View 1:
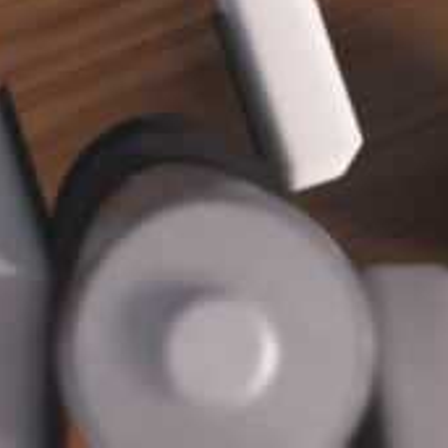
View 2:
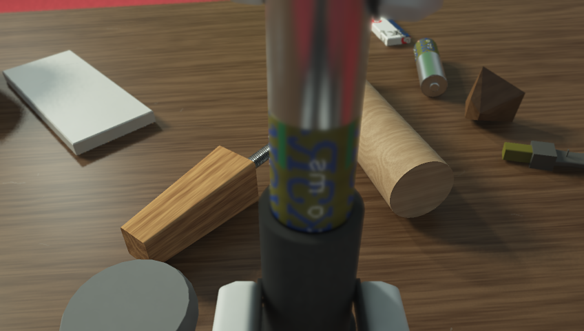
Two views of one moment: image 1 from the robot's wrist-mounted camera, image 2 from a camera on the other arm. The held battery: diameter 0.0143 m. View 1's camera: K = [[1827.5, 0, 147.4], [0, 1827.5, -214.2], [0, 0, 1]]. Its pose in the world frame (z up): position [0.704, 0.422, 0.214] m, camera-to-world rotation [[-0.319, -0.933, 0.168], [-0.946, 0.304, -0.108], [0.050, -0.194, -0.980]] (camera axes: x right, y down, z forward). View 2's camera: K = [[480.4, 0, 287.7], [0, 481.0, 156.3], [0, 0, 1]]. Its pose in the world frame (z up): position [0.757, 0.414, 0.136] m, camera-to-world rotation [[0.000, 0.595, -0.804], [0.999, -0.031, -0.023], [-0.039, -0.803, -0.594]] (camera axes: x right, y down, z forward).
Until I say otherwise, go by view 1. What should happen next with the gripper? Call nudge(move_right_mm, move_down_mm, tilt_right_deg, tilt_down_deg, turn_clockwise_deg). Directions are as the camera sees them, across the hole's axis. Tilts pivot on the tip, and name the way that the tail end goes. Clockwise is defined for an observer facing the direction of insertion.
nudge(0.0, 0.0, 0, 0, 0)
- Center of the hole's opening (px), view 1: [181, 262]
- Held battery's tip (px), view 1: [181, 262]
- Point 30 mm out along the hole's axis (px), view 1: [198, 303]
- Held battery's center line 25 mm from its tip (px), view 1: [195, 295]
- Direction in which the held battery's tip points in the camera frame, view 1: [-0.01, 0.18, 0.98]
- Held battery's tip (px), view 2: [311, 204]
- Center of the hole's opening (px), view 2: [311, 204]
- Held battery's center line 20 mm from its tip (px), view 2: [315, 105]
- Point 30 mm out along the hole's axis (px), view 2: [317, 44]
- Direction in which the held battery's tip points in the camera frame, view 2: [0.00, 0.81, 0.59]
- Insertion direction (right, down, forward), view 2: [0.00, 0.81, 0.59]
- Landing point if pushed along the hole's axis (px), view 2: [311, 204]
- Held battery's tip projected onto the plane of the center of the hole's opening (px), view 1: [181, 262]
